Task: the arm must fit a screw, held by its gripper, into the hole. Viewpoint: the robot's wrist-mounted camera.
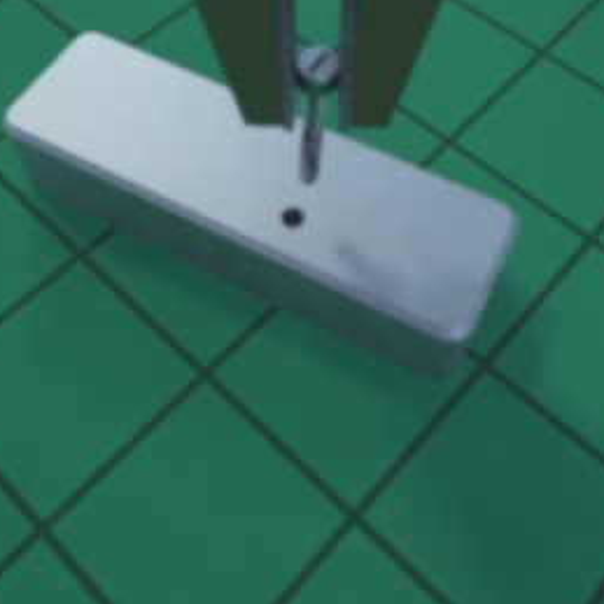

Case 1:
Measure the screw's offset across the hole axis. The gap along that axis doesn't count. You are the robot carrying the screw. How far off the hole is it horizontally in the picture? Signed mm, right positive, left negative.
+2.5 mm
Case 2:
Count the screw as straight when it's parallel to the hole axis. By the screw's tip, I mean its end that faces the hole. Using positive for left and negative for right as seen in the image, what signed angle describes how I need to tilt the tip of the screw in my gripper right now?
-2.8°
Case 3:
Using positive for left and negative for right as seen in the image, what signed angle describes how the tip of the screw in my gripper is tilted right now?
2.8°
